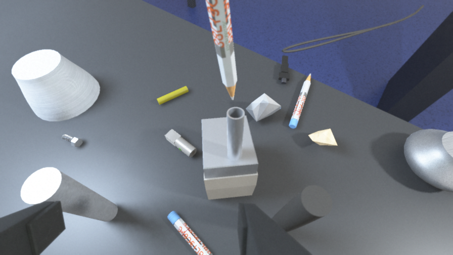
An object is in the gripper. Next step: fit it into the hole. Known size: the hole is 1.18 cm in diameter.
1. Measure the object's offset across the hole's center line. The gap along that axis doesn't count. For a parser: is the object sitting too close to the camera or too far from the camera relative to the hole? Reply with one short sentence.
It is too far from the camera.
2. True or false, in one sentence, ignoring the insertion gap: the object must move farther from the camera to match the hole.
False, it must not move farther from the camera.
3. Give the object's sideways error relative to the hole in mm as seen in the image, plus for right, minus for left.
-2.6 mm
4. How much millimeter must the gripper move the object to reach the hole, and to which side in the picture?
2.6 mm to the right
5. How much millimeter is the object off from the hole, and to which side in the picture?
2.6 mm to the left
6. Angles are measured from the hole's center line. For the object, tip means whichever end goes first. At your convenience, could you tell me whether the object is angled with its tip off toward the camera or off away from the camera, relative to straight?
Away
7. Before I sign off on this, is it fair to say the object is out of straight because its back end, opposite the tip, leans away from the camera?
No
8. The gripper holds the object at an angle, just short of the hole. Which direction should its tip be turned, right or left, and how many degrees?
Left, 5.3 degrees
